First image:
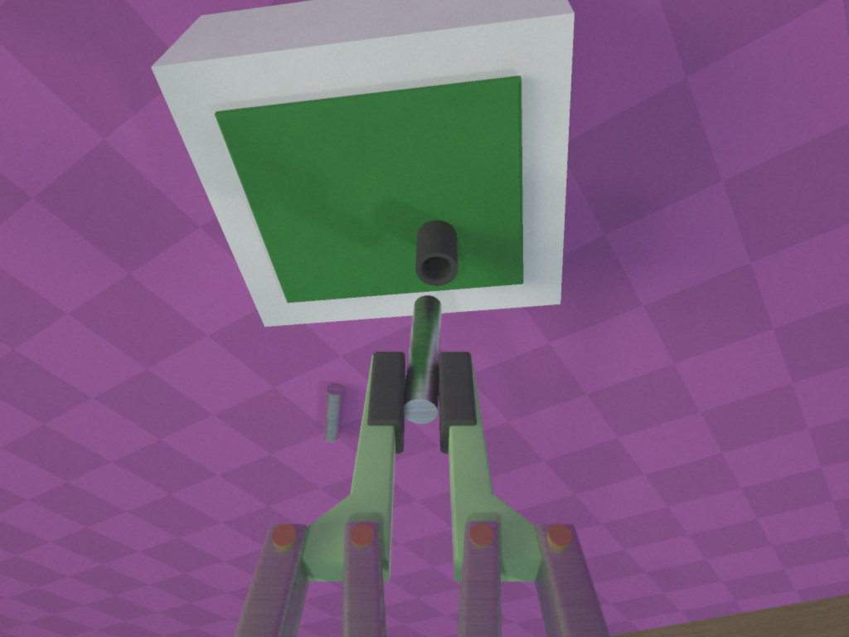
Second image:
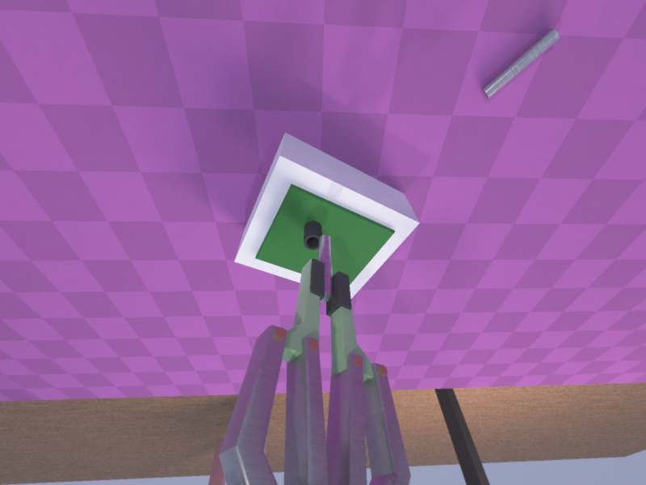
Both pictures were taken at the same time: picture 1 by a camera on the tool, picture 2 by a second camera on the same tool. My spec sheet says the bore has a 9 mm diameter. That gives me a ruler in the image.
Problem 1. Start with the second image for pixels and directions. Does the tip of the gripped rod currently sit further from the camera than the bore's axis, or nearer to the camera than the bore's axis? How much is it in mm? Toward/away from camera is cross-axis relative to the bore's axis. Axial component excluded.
Nearer, 7 mm

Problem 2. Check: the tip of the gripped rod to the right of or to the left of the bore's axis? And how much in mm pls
Right, 8 mm

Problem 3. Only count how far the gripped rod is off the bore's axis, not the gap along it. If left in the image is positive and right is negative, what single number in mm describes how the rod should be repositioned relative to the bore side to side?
+8 mm

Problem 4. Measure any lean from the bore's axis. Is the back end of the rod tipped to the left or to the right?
left

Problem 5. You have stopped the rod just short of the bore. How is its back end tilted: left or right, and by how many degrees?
Left, 3°

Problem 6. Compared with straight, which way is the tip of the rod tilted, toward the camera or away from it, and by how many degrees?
Toward the camera, 6°

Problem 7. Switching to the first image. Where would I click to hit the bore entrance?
[436, 269]

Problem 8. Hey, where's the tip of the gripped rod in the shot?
[427, 306]

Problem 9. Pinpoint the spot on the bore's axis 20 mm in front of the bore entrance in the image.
[436, 315]

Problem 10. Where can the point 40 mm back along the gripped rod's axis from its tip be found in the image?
[420, 400]

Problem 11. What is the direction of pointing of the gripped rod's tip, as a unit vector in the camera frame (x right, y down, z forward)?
[0.05, -0.60, 0.80]

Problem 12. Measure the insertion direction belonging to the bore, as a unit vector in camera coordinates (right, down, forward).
[0.02, -0.69, 0.73]

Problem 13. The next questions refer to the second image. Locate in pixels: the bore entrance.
[313, 242]

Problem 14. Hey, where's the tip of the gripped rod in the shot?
[324, 239]

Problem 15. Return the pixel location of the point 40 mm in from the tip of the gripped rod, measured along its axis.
[324, 291]

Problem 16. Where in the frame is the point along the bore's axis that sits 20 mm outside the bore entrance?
[313, 263]

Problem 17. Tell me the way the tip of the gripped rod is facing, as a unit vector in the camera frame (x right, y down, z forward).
[0.00, -0.73, 0.69]

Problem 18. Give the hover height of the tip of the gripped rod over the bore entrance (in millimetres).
6 mm

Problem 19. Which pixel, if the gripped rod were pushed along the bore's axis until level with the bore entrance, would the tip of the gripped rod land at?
[324, 234]

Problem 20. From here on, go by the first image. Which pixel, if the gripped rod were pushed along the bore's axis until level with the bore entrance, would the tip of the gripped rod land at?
[428, 294]
